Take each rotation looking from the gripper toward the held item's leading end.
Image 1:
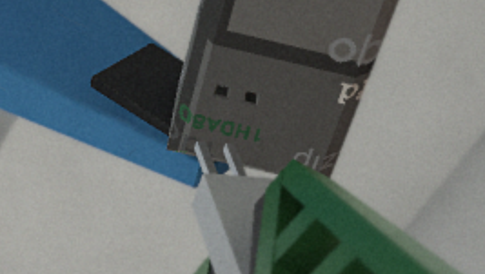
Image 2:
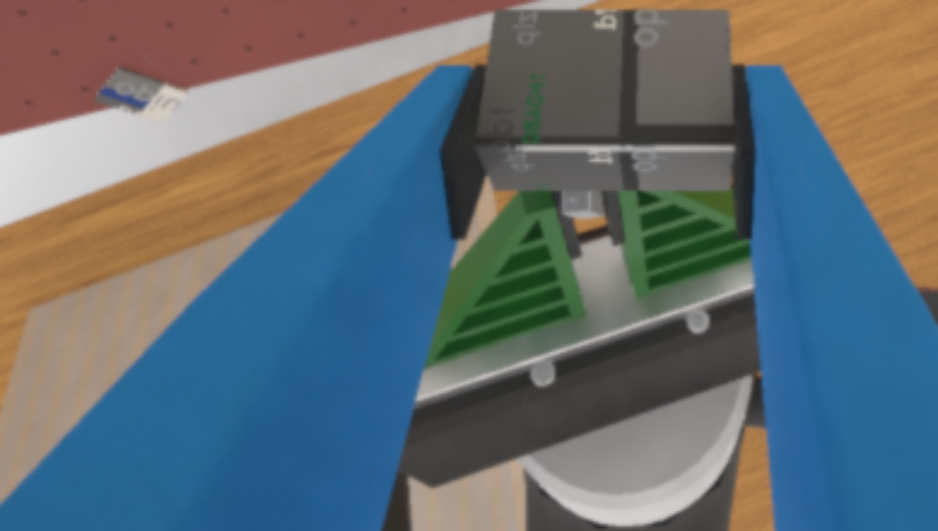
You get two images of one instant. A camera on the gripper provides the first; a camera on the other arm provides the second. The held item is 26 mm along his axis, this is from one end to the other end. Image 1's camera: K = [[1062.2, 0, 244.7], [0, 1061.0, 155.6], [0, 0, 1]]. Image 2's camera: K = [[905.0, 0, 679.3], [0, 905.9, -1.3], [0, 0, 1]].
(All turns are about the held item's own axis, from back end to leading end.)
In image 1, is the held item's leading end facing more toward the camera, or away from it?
Away
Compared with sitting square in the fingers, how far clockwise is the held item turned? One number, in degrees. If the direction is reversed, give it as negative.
-12.7
